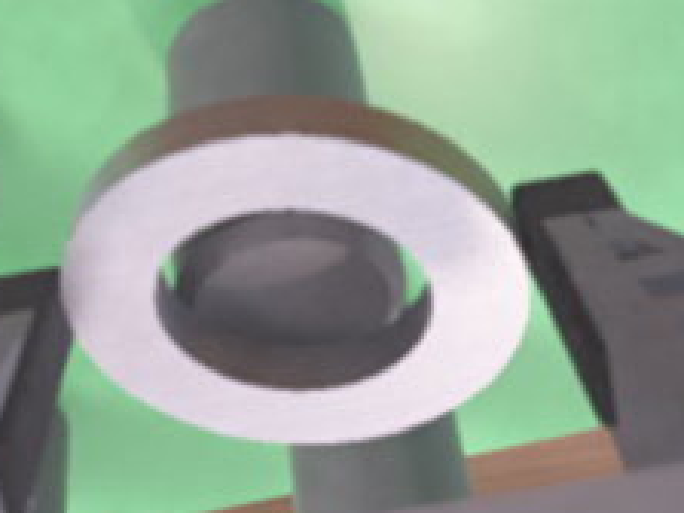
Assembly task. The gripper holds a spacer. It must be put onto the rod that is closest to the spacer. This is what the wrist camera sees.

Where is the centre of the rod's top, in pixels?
[292, 309]
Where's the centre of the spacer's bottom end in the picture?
[294, 260]
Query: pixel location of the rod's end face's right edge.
[391, 297]
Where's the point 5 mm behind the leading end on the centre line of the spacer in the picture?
[292, 300]
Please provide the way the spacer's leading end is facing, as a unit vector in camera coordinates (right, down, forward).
[0.06, -0.61, 0.79]
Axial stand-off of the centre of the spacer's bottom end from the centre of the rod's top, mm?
3 mm
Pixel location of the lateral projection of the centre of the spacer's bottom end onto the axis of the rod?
[295, 331]
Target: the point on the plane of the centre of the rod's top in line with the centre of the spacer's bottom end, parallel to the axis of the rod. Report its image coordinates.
[291, 238]
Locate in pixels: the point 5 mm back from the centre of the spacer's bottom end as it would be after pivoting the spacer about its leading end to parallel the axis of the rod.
[299, 299]
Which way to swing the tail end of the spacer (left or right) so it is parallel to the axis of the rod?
Right
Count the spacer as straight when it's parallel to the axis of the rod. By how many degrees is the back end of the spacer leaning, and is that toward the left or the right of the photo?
7°, toward the left.
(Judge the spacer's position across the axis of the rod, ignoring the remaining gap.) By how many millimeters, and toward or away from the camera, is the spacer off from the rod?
11 mm toward the camera.
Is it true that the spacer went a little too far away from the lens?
No
